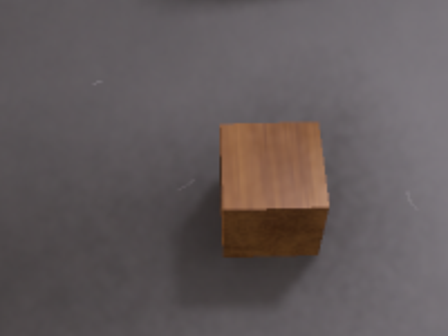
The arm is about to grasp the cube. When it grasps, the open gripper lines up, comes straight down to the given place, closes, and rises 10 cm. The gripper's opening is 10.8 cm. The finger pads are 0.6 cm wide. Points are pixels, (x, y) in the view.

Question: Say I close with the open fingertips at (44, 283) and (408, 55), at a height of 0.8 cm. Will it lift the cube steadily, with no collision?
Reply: No
